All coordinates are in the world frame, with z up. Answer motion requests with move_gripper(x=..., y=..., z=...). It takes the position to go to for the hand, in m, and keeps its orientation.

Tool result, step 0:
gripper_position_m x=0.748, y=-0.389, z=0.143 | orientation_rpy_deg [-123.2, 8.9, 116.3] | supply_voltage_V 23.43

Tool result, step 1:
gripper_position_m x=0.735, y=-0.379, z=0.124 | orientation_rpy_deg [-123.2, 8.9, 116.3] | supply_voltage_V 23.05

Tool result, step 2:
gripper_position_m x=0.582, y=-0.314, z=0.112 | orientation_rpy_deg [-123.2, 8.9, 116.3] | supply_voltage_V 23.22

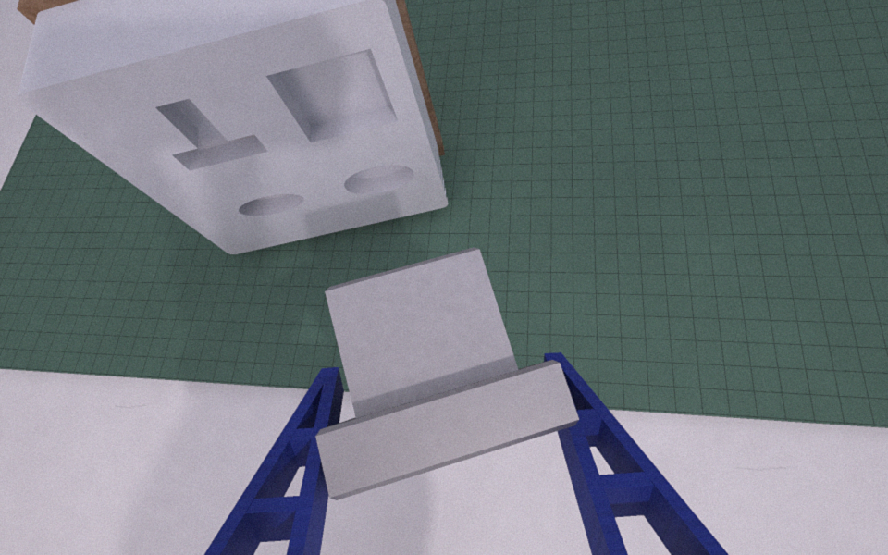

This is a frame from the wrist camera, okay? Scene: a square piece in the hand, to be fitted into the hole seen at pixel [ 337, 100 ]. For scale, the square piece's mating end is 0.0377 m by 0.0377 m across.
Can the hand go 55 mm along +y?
move_gripper(x=0.582, y=-0.259, z=0.112)
